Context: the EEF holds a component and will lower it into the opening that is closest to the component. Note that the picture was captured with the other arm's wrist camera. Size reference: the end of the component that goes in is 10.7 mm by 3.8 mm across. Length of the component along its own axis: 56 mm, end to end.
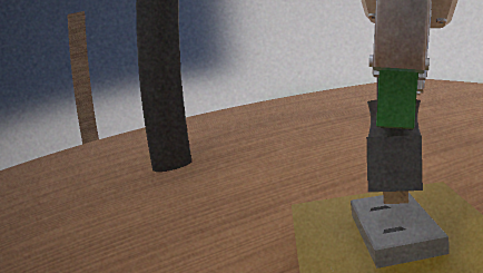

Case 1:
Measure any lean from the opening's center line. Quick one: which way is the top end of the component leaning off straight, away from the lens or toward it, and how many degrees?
Away from the lens, 15°
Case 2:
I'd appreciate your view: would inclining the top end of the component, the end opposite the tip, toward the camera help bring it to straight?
Yes
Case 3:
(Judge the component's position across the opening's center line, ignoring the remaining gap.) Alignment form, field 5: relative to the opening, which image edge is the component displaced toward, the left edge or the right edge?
Right edge
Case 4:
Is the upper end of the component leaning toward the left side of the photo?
No
